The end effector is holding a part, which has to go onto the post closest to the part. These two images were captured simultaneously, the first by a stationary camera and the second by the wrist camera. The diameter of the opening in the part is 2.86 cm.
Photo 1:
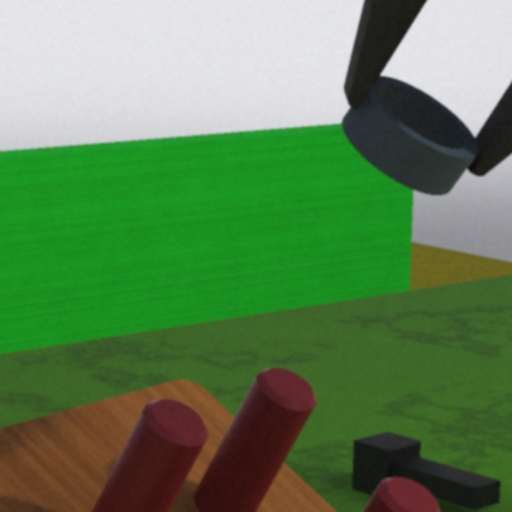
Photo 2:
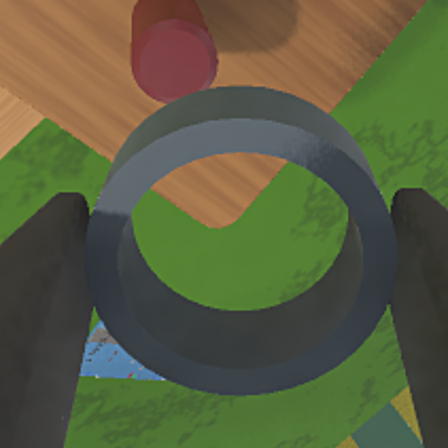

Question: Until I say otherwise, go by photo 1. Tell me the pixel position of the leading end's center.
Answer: (396, 154)
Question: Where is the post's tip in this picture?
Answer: (289, 384)
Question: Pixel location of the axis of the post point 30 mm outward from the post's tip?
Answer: (331, 307)
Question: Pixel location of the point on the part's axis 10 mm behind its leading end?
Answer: (416, 126)
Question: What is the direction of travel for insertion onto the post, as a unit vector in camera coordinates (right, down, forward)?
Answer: [-0.37, 0.78, 0.51]
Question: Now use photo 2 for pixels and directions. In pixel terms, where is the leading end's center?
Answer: (240, 217)
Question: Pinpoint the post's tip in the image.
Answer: (175, 64)
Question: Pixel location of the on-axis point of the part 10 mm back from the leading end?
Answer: (240, 252)
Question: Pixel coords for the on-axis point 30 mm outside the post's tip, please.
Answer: (182, 103)
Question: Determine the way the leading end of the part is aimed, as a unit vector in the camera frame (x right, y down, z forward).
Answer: [0.00, -0.37, 0.93]
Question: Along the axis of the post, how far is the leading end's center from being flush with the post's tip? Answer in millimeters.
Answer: 82.5 mm
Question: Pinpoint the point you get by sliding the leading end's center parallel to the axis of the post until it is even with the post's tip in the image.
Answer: (195, 64)
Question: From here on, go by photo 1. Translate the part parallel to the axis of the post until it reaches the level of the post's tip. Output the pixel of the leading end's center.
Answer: (275, 378)
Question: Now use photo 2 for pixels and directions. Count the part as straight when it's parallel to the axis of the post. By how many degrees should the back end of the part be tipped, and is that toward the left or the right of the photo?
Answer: 7°, toward the right.
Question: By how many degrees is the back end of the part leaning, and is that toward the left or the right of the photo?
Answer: 7°, toward the left.
